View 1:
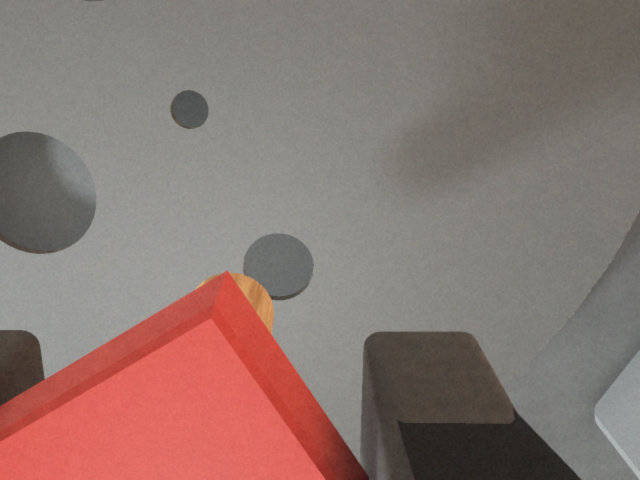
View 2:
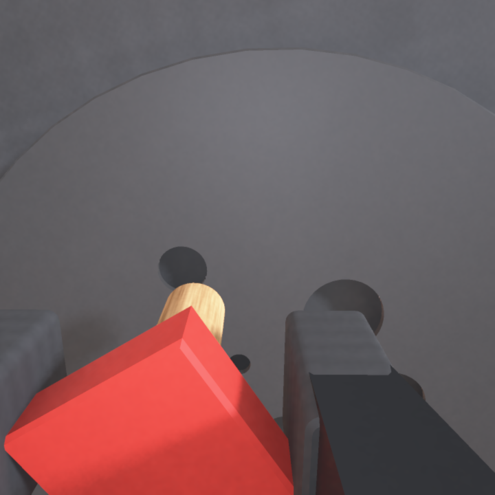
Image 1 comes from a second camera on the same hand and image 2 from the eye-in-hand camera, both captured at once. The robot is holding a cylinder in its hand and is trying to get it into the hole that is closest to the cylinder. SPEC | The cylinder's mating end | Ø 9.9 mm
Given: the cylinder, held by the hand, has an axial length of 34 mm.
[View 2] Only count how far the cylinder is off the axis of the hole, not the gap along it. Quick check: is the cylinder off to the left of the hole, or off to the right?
It's off to the right.
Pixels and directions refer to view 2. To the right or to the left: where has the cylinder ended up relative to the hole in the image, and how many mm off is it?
To the right, 4.5 mm
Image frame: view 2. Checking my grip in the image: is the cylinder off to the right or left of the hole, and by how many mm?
Right, 4.5 mm
